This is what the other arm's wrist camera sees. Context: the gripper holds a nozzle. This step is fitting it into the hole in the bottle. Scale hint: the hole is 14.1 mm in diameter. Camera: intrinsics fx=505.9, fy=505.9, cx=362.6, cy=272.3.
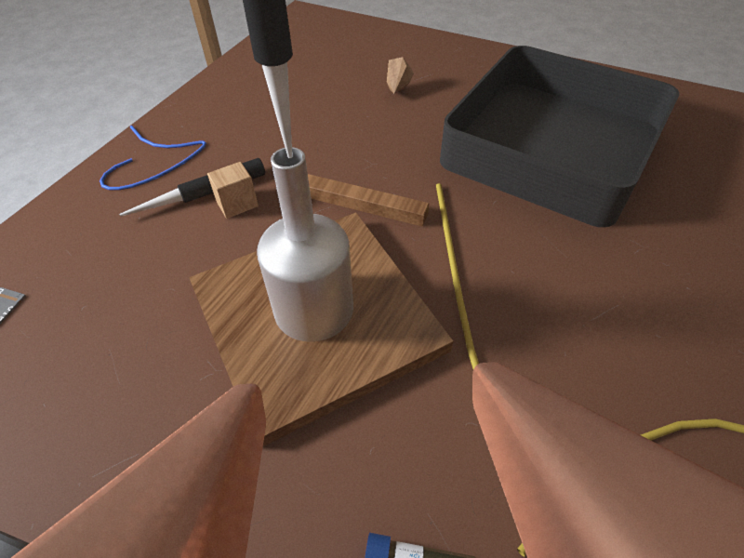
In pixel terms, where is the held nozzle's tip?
(290, 156)
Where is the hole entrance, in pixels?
(287, 157)
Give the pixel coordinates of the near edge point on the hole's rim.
(289, 166)
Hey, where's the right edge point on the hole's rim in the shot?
(302, 155)
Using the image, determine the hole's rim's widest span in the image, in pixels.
29
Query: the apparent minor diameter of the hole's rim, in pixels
18
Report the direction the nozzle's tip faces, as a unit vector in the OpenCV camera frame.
[0.02, 0.63, 0.78]
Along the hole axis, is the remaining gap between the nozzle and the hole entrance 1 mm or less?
yes
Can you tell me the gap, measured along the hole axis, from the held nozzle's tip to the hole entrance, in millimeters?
0.2
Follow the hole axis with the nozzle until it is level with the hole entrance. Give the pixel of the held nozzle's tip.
(290, 157)
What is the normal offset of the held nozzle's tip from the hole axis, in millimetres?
1.1
